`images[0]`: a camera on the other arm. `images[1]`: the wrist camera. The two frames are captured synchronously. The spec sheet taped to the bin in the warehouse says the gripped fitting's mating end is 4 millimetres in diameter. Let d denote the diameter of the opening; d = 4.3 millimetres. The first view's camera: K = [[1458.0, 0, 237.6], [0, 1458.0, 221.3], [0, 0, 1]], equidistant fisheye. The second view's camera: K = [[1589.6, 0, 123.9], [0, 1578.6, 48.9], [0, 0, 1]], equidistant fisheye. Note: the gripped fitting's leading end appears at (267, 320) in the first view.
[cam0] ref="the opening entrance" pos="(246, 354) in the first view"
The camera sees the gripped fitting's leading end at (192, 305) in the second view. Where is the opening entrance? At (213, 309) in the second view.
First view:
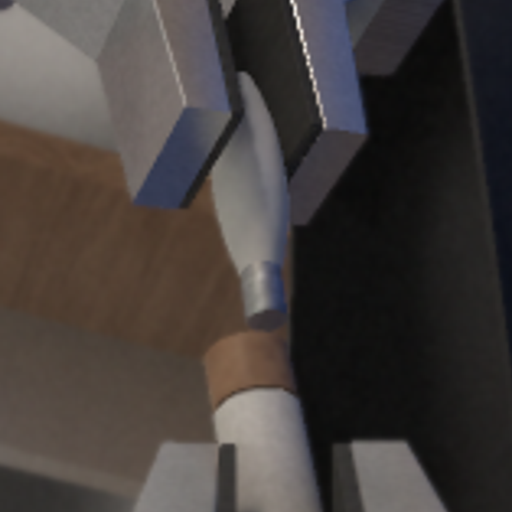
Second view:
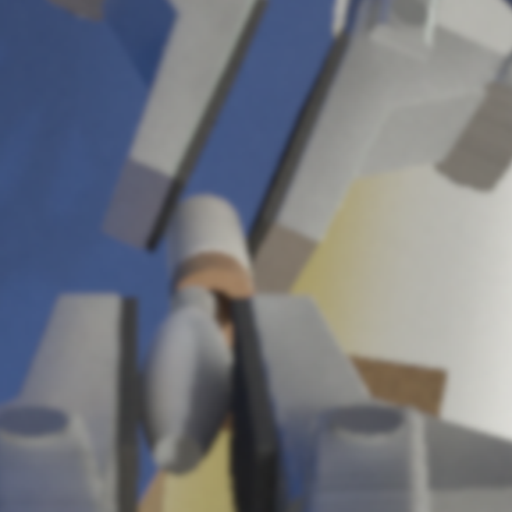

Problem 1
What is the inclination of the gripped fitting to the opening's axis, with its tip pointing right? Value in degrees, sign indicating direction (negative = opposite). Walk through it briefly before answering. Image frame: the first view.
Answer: Tip at (267, 320)
20 mm back along its center line: (246, 160)
If it were straight, that would be at (234, 159)
The difference has a component of 11.8 px right
At about 9.66 px/mm, that's 11.8 / 9.66 = 1.2 mm
Its rear end leans asin(1.2 / 20) = 3° that way, so its tip points left
Answer: -3

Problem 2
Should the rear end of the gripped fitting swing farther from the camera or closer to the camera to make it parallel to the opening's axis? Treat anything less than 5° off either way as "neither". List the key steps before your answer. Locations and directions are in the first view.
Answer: Tip at (267, 320)
20 mm back along its center line: (246, 160)
If it were straight, that would be at (234, 159)
The difference has a component of 3.5 px farther from the camera
At about 5.96 px/mm, that's 3.5 / 5.96 = 0.6 mm
Its rear end leans asin(0.6 / 20) = 2° that way, so its tip points closer to the camera
Answer: neither
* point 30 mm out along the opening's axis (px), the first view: (200, 115)
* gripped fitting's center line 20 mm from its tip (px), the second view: (184, 393)
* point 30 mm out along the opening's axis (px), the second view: (231, 451)
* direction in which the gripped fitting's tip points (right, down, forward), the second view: [0.07, -0.20, 0.98]
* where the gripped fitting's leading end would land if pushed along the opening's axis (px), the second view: (191, 293)
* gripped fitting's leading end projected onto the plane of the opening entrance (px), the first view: (272, 347)
